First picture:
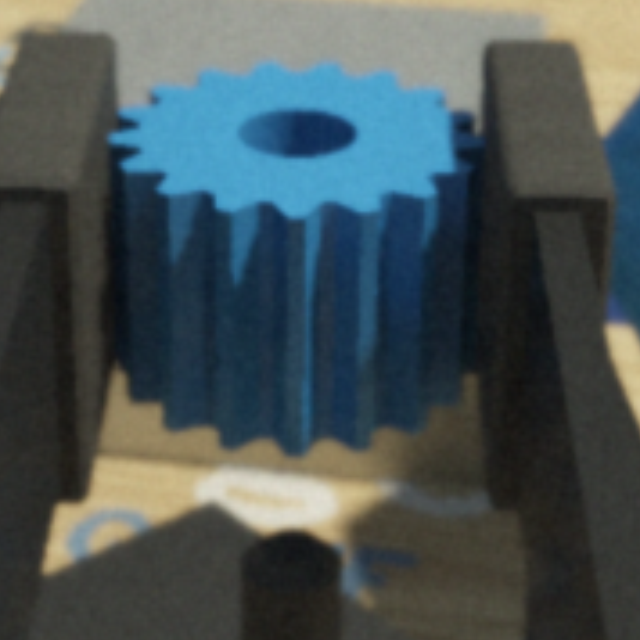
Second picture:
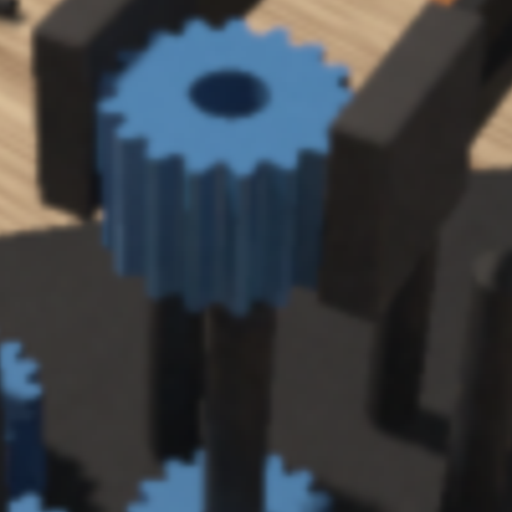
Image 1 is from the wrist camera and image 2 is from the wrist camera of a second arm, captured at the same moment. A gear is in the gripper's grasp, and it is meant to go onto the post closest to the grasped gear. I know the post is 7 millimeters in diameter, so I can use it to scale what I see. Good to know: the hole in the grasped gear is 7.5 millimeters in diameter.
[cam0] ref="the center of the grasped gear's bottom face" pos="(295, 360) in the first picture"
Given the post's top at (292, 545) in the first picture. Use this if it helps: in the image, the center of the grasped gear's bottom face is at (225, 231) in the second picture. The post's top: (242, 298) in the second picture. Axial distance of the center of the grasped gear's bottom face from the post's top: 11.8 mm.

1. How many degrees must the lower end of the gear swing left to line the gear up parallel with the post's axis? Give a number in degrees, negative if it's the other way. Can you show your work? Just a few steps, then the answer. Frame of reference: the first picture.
Lower end at (295, 360)
10 mm back along its center line: (296, 224)
If it were straight, that would be at (296, 224)
The difference has a component of 0.2 px right
At about 15.69 px/mm, that's 0.2 / 15.69 = 0.0 mm
Its top leans asin(0.0 / 10) = 0° that way
Answer: 0
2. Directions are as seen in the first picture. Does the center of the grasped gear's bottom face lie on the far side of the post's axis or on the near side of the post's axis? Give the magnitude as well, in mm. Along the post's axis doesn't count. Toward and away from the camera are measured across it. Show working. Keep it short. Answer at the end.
The first picture: lower end at (295, 360), post at (292, 545)
The second picture: lower end at (225, 231), post at (242, 298)
Let g be the gap along the axis, d the offset away from the first picture's camera, and s the offset to the right in the first picture
s ≈ 0.1 mm
In the first picture it looks 12.0 mm out along the axis: 0.82 g + 0.57 d = 12.0
In the second picture it looks 6.2 mm out along the axis: 0.74 g - 0.61 d + 0.27 s = 6.2
Solving: g = 11.8 mm, d = 4.1 mm
Answer: 4.1 mm to the far side
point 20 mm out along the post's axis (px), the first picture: (293, 279)
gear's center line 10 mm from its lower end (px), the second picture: (228, 149)
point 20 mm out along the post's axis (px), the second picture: (248, 140)
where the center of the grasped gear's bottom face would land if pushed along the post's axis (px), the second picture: (223, 322)
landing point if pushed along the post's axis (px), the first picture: (294, 510)
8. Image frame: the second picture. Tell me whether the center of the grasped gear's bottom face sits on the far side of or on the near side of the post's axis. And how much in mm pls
3.7 mm to the near side
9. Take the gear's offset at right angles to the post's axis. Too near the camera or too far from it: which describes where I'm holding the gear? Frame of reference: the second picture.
Too near the camera.
